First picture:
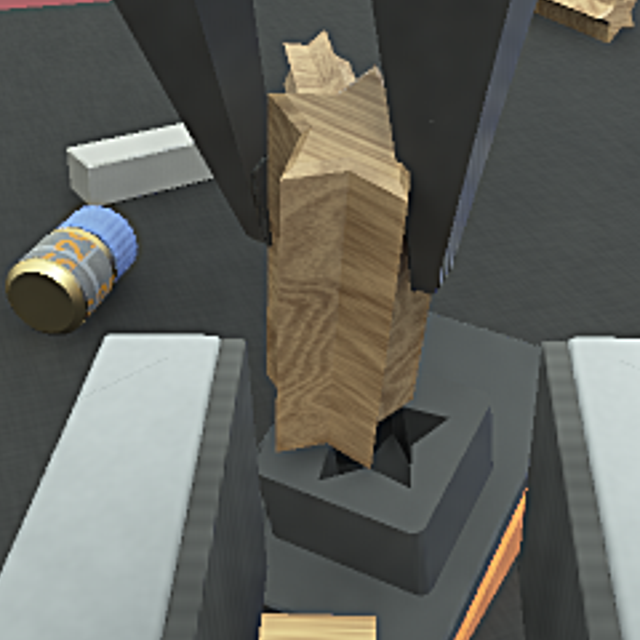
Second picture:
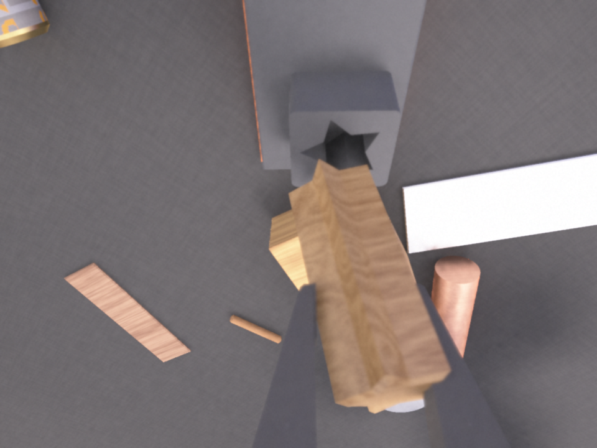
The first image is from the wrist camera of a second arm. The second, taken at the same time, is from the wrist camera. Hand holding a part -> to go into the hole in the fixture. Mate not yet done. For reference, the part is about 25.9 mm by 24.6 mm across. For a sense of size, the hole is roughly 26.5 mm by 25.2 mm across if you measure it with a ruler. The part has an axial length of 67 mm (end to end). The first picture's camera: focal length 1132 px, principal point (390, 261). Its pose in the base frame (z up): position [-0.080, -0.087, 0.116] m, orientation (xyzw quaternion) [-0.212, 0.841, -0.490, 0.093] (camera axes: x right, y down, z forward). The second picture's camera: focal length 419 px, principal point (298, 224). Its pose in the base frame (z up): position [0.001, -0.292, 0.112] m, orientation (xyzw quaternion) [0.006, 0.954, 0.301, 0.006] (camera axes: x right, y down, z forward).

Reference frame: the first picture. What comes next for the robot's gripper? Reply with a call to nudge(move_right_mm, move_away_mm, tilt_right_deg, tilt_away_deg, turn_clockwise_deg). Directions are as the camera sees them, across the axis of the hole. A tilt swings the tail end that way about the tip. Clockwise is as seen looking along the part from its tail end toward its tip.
nudge(6.1, 1.5, -9, 6, 0)
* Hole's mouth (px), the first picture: (373, 432)
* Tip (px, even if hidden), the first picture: (334, 410)
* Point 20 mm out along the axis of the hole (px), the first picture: (363, 361)
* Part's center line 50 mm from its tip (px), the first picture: (352, 212)
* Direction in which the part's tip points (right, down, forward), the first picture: [-0.09, 0.65, 0.75]
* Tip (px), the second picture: (329, 185)
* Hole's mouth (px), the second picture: (341, 152)
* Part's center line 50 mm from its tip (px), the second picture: (374, 328)
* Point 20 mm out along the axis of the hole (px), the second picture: (346, 198)
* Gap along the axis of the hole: 10.1 mm
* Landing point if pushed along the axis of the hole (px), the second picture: (328, 163)
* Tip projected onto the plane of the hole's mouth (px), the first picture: (341, 444)
